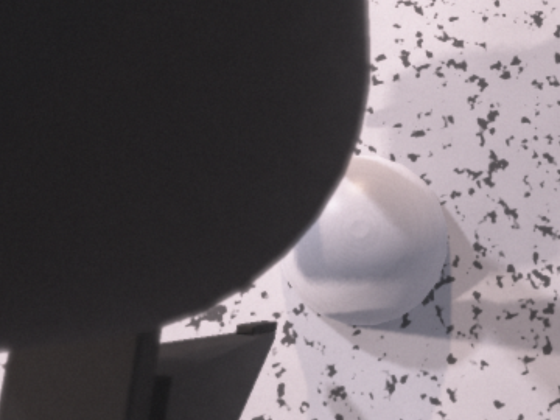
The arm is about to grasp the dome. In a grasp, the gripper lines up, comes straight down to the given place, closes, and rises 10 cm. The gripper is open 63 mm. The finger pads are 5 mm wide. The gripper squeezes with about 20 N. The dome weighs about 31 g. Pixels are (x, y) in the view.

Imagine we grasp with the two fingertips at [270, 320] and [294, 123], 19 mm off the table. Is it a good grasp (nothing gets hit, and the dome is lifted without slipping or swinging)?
No.
